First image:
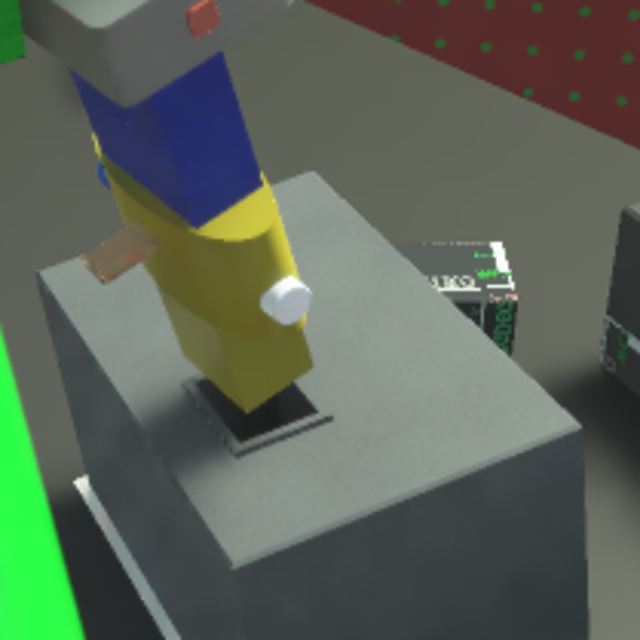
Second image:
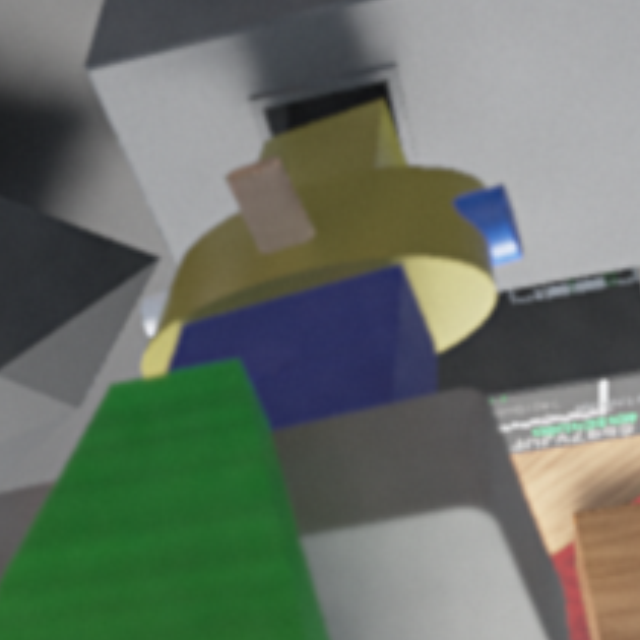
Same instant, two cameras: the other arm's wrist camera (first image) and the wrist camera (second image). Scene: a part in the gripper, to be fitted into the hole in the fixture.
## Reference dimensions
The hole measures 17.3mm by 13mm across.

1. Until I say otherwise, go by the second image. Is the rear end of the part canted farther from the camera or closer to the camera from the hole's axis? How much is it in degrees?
7.7 degrees closer
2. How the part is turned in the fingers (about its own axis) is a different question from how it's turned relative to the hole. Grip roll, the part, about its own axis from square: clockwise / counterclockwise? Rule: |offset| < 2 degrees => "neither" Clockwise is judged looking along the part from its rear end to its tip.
counterclockwise
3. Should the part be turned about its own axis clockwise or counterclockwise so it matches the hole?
clockwise
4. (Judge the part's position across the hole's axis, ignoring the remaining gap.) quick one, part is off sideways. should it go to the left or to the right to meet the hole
to the left
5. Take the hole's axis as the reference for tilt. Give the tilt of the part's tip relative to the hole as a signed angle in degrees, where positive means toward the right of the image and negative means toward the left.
+6.3°
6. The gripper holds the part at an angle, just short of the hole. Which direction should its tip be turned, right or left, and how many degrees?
Left, 6.3 degrees
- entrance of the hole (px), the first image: [255, 396]
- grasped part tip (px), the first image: [248, 364]
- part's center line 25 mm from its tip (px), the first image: [206, 244]
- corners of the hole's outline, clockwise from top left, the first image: [194, 382], [269, 353], [319, 412], [239, 443]
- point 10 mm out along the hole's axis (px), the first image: [246, 344]
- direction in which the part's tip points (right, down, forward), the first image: [0.31, 0.68, 0.66]
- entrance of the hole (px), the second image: [334, 134]
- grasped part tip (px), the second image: [340, 158]
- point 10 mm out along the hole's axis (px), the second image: [336, 177]
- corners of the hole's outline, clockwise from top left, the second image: [261, 108], [387, 79], [404, 158], [286, 184]
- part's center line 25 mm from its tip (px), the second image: [321, 261]
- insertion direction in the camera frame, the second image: [0.03, -0.73, 0.69]
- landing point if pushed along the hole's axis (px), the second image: [339, 133]
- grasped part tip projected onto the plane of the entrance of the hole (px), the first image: [254, 394]
